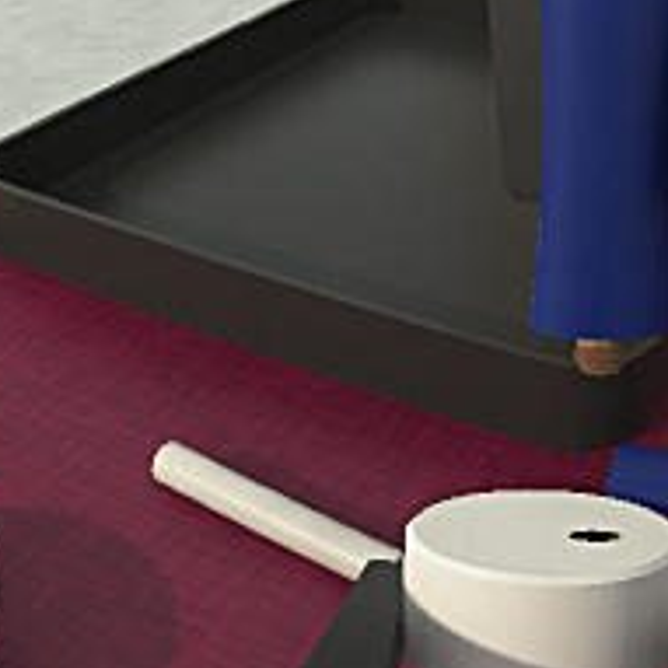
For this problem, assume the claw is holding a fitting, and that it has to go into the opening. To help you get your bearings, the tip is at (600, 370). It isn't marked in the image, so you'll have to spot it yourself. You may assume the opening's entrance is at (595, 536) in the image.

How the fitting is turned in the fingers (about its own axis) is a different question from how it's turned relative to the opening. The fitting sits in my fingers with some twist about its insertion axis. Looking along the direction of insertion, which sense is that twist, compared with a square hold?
Counterclockwise
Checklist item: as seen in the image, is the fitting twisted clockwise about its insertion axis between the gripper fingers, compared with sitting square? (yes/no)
No
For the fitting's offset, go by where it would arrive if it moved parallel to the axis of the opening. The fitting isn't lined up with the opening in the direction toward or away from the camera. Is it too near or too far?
Too near
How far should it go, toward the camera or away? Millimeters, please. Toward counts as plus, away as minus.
-7 mm
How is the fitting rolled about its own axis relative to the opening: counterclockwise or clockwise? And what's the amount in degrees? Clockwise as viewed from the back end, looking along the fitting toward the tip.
Unclear from this view: somewhere between 21 degrees clockwise and 12 degrees counterclockwise. I'd look again from closer, or from another side.
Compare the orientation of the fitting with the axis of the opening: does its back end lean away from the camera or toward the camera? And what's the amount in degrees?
Toward, 13 degrees
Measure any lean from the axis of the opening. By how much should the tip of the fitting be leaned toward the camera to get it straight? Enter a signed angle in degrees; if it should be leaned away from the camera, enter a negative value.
13°
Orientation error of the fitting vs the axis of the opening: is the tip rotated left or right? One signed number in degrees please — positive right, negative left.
0
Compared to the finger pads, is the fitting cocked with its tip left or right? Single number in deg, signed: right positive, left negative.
-6
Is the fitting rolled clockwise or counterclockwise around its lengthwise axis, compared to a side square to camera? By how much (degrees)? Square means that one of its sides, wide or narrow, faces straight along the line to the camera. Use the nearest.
Can't tell exactly from this view: somewhere between 7 degrees clockwise and 25 degrees counterclockwise. A closer look or another angle would help.
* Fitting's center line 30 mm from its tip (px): (612, 104)
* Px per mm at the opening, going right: 8.5
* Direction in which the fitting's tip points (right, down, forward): [-0.02, 0.98, 0.20]
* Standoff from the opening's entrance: 22 mm
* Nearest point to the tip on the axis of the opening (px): (603, 357)
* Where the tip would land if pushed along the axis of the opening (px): (590, 556)
